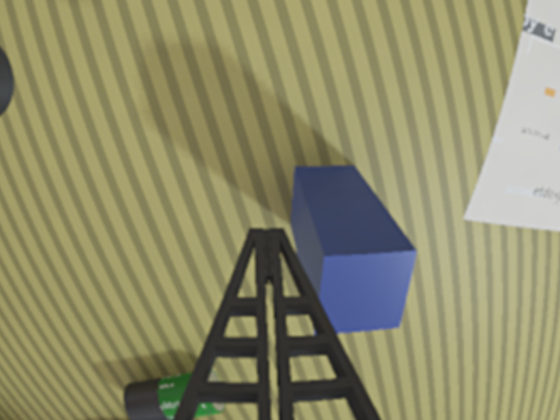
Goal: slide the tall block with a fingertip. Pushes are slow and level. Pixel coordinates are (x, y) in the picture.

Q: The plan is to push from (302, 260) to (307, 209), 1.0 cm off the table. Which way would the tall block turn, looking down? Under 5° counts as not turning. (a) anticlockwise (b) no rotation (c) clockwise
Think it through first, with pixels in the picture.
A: In the picture, it goes mostly up.
The center of mass is at (339, 236). Projected to the push's height, it's at (325, 203).
The push's line passes left of the center of mass.
Pushing up, left of the center of mass, turns it clockwise.
Answer: c
